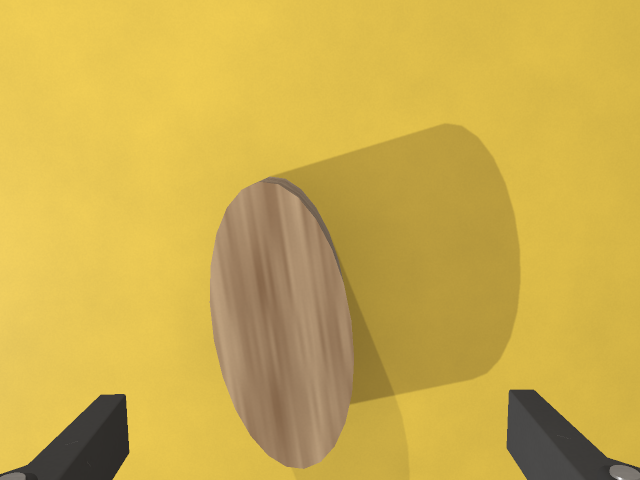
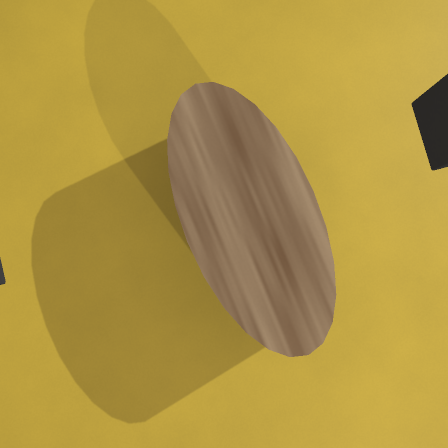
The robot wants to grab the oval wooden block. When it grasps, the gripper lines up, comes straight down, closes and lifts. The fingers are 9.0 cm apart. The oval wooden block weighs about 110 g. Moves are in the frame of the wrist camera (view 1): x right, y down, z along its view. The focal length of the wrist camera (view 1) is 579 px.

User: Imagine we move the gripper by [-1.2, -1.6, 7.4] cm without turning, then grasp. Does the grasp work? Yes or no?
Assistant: Yes

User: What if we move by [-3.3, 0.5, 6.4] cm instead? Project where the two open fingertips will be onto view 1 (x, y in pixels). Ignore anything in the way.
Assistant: [94, 379] and [353, 376]

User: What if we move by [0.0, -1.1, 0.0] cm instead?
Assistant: [127, 377] and [507, 373]

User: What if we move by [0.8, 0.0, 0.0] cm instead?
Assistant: [163, 424] and [542, 419]

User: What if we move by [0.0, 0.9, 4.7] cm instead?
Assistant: [176, 406] and [459, 403]
